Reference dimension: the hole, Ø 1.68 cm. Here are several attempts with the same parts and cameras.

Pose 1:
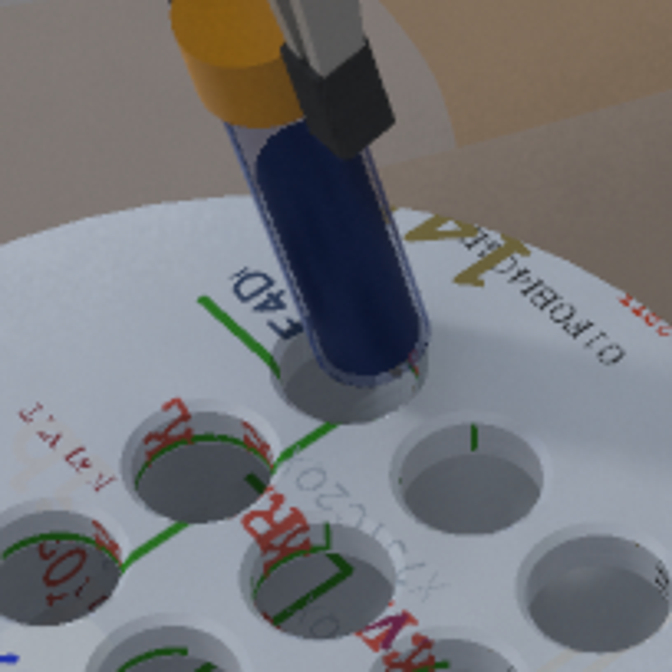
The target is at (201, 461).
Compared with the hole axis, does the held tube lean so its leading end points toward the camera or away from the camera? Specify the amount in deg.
away, 6°
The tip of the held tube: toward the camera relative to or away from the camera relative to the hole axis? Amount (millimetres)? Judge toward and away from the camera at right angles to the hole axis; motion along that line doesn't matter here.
away, 12.7 mm
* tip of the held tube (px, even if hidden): (373, 341)

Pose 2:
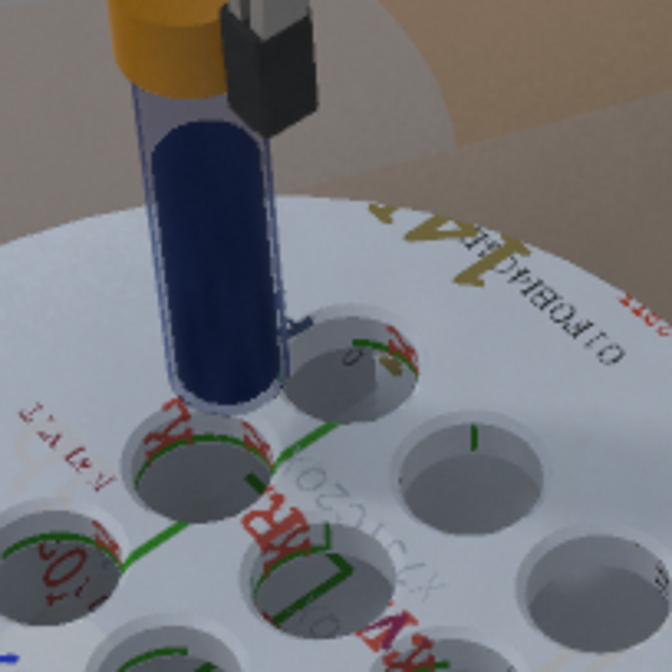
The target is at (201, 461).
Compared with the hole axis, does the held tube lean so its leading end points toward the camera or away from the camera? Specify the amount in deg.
0°
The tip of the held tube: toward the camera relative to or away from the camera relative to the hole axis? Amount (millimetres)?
away, 3.1 mm
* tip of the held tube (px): (229, 373)
